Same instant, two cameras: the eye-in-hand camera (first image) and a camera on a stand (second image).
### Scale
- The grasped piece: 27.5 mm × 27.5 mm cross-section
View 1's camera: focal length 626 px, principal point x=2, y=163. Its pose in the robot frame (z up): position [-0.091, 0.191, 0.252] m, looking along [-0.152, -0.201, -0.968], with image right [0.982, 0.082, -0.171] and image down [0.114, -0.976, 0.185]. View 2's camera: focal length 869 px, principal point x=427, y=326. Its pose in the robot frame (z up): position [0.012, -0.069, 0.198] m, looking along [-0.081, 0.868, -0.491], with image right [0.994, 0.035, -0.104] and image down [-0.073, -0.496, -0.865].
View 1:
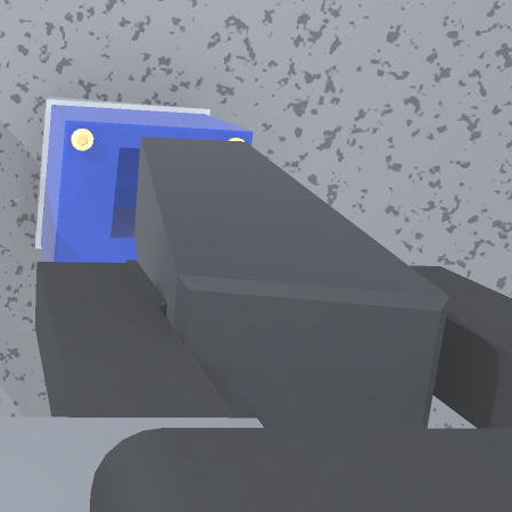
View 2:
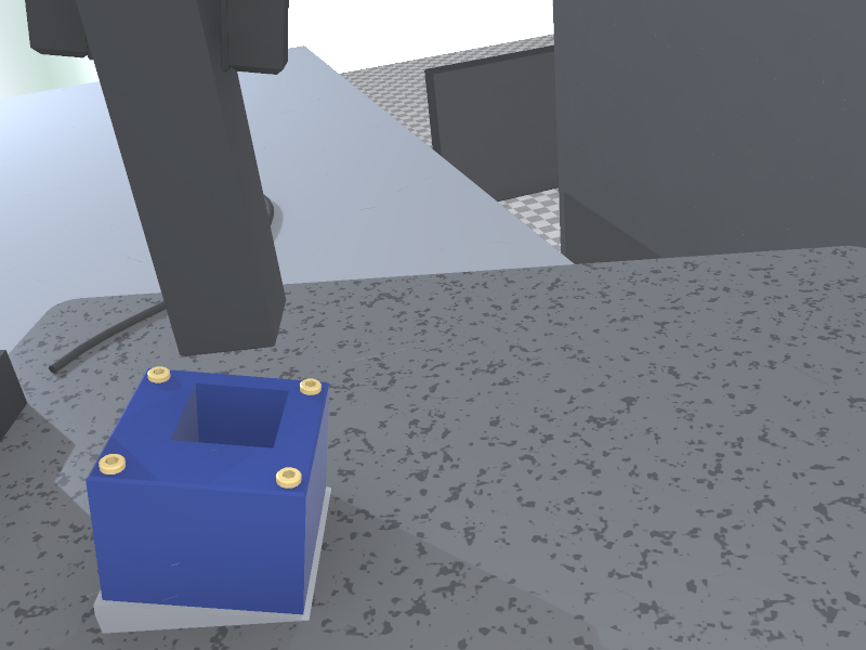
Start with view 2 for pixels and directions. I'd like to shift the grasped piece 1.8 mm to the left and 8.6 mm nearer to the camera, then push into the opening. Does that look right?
No. Swing the grasped piece's rear end 11° to the right and 2° nearer to the camera, pivoting on its tip. Turn it 2° clockwise, as seen from its rear end. Then make that move, and slide it straight in.

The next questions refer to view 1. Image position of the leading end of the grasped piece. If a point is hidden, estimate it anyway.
x=187, y=187

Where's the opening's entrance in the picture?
x=161, y=195

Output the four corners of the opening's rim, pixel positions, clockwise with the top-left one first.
x=119, y=147, x=213, y=152, x=201, y=242, x=110, y=237

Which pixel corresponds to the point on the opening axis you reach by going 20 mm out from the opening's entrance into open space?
x=179, y=213

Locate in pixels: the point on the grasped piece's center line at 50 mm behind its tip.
x=215, y=242

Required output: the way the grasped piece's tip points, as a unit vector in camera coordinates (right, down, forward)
[0.18, -0.19, 0.97]

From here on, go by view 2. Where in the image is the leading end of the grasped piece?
x=236, y=329

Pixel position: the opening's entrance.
x=232, y=414

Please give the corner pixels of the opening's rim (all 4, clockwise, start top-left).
x=195, y=383, x=289, y=390, x=273, y=448, x=170, y=440

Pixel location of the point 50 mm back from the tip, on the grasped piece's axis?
x=196, y=170

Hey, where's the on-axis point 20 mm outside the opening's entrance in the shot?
x=230, y=358

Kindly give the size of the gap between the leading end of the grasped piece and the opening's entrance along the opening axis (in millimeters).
24.6 mm

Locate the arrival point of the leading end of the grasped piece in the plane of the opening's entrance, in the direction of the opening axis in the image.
x=238, y=397

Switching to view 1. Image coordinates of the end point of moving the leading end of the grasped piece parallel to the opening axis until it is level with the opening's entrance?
x=163, y=168
